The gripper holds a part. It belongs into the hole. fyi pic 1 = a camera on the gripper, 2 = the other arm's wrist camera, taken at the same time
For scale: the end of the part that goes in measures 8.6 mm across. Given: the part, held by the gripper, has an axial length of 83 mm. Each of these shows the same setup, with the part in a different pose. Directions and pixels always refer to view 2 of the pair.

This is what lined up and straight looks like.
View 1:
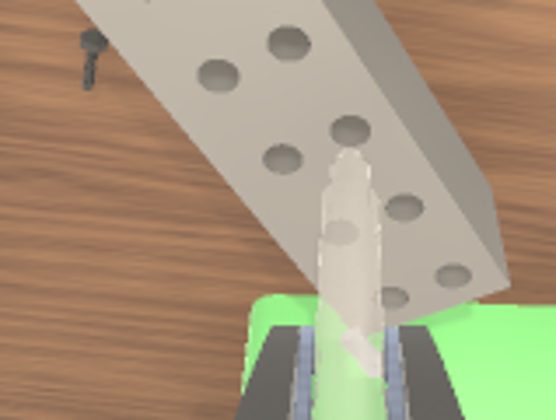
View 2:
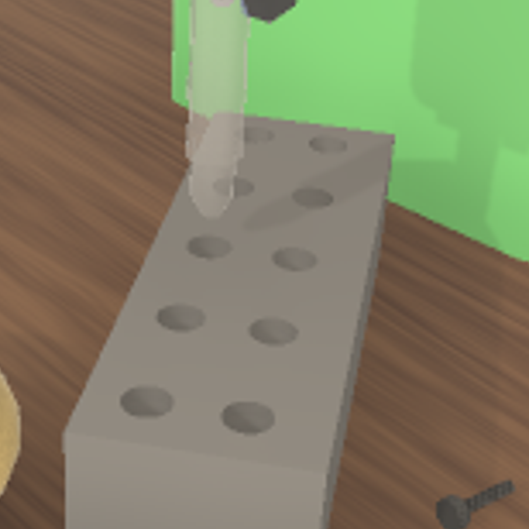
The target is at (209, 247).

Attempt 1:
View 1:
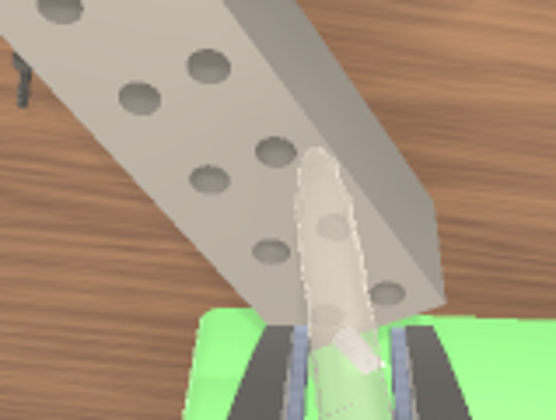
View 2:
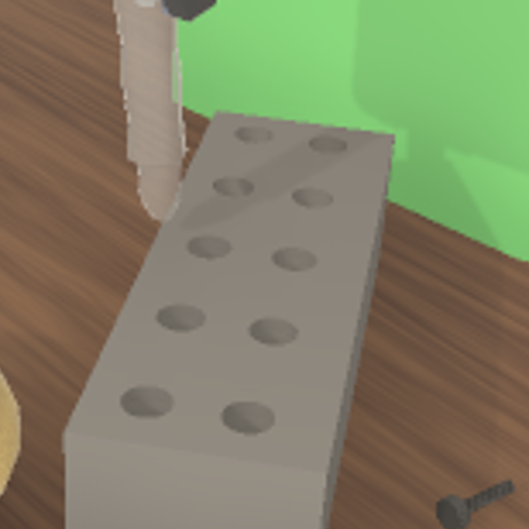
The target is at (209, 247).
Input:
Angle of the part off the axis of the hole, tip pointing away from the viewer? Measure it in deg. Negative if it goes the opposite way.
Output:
-5
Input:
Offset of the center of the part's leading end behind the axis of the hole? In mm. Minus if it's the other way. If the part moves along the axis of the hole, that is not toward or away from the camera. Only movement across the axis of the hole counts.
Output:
+2.6
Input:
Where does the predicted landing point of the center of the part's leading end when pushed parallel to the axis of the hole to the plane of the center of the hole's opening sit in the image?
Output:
(162, 238)
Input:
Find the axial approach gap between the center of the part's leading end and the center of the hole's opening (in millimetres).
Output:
4.9 mm

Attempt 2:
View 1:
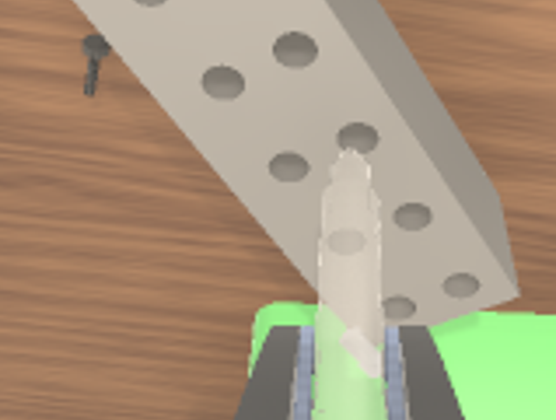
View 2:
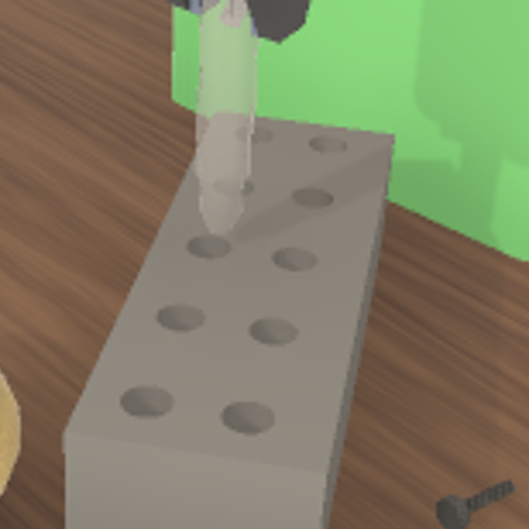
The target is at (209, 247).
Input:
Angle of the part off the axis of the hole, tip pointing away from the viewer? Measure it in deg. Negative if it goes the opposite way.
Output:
0
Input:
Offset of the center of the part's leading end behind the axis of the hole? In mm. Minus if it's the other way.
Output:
-0.3
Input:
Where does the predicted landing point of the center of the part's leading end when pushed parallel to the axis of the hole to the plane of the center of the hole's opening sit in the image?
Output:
(218, 248)
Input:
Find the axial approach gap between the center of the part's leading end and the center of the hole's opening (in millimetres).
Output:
4.2 mm

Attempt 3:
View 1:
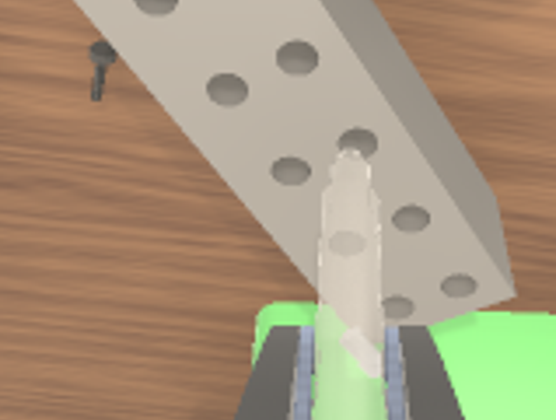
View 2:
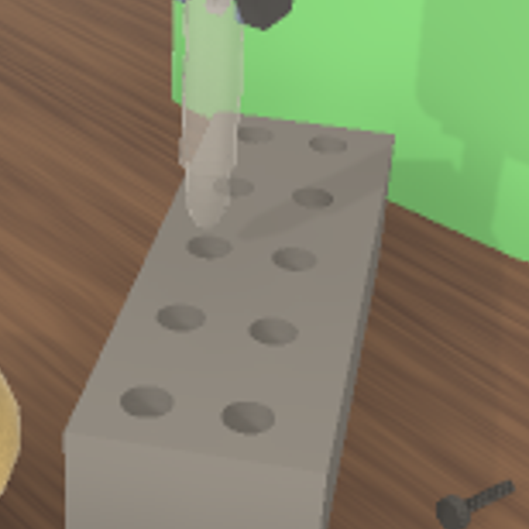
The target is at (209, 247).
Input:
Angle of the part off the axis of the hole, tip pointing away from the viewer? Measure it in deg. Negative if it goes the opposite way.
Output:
0
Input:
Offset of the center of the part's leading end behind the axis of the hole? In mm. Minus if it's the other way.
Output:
-4.1
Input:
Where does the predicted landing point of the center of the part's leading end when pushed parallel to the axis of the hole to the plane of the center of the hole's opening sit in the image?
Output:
(203, 256)
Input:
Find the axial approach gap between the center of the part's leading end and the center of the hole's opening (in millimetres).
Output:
7.9 mm

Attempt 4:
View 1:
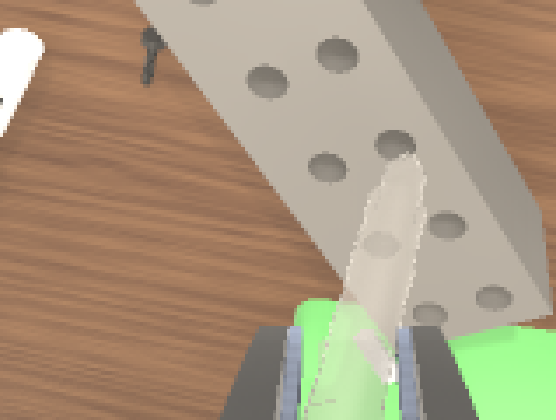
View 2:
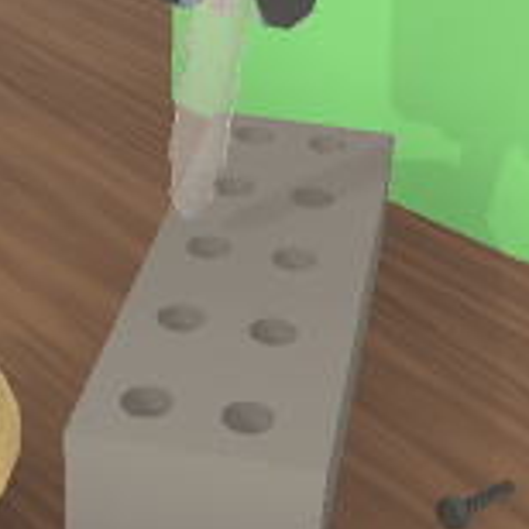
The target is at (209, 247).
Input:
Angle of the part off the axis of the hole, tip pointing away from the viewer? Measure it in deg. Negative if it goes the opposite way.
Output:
+5
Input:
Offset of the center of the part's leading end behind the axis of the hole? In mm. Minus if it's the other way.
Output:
-0.2
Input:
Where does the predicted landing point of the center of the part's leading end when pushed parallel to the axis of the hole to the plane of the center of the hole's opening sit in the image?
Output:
(187, 246)
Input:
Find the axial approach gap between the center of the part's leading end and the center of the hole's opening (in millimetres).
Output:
7.7 mm

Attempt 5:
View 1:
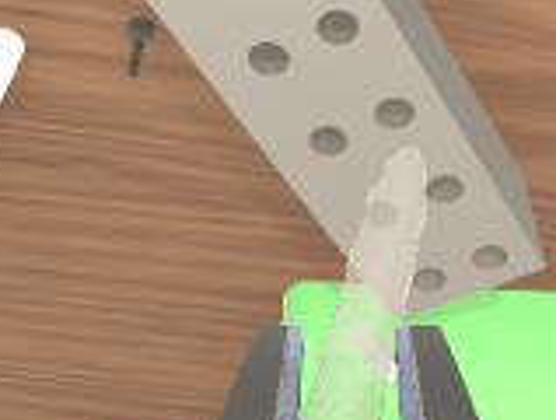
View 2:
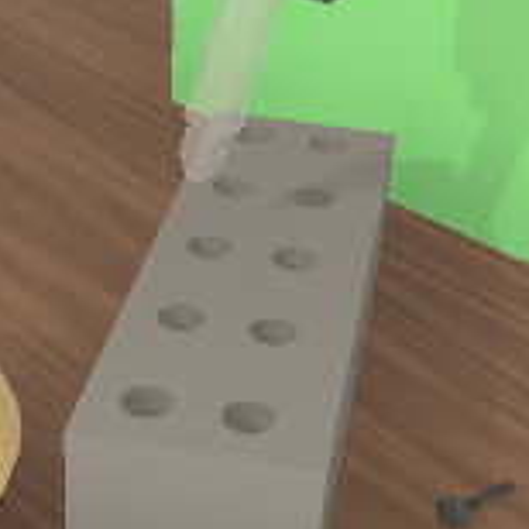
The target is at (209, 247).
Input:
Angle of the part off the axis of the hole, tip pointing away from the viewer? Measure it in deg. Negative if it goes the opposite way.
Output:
+6
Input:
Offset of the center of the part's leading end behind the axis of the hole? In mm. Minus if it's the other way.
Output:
-0.2
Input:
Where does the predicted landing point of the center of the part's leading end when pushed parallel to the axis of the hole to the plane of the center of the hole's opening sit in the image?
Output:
(192, 246)
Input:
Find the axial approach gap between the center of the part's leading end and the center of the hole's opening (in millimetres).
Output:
16.3 mm
